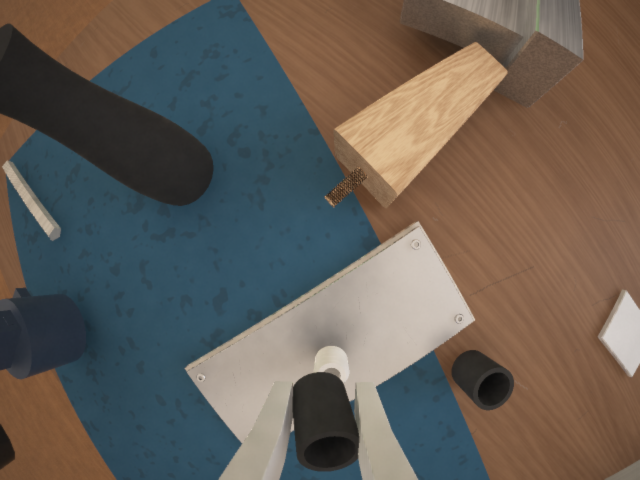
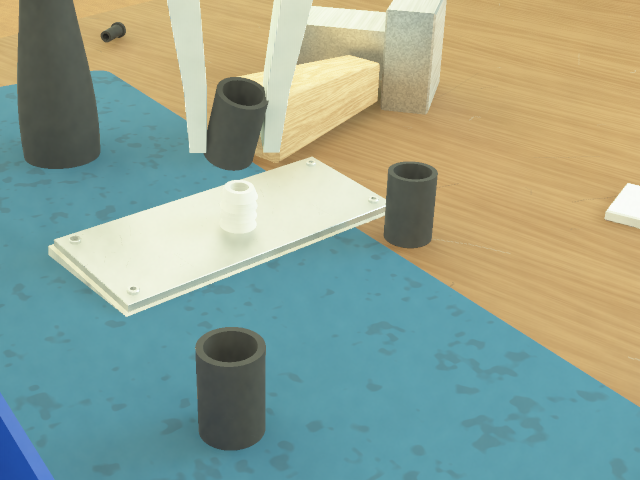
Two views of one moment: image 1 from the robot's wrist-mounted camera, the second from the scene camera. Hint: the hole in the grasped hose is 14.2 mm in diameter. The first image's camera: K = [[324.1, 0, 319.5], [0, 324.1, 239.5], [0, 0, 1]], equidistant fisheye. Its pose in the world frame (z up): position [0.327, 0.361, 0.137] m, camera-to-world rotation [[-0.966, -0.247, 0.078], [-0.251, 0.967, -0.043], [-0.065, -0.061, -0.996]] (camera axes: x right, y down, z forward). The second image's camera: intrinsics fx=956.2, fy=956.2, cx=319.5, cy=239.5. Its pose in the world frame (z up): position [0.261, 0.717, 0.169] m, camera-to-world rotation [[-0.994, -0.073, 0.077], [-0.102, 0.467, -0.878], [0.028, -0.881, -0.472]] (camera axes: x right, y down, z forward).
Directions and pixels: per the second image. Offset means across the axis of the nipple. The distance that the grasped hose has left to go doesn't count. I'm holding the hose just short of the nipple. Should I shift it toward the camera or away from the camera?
I should shift it away from the camera.

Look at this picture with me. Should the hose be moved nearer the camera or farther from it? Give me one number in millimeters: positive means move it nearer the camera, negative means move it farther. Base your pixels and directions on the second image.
-0.8 mm

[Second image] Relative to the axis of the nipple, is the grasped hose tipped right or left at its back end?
right

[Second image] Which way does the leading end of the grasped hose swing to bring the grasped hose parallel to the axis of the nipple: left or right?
right

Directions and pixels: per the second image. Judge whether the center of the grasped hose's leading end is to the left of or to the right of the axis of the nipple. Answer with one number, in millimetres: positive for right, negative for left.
-4.5

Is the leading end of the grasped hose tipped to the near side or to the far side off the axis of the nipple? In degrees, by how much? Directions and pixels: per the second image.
12 deg to the far side

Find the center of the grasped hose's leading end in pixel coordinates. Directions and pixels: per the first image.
[318, 392]

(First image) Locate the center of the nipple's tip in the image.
[331, 376]

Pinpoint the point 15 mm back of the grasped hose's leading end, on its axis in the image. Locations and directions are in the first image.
[324, 423]

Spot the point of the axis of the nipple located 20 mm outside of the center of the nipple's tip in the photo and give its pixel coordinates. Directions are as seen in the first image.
[332, 400]

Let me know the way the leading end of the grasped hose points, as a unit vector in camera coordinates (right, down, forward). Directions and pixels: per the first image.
[-0.12, -0.22, 0.97]

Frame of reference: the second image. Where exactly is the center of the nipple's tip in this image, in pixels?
[239, 186]

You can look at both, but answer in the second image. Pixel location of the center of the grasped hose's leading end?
[228, 154]

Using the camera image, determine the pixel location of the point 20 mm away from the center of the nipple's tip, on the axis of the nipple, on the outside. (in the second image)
[241, 137]

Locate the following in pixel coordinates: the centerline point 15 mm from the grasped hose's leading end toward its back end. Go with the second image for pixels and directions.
[236, 121]

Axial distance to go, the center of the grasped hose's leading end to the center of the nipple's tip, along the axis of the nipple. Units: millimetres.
13.3 mm

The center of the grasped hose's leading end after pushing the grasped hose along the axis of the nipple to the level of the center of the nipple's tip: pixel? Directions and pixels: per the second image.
[227, 187]

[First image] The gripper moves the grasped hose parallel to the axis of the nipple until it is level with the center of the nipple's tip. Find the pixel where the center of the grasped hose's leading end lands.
[319, 376]
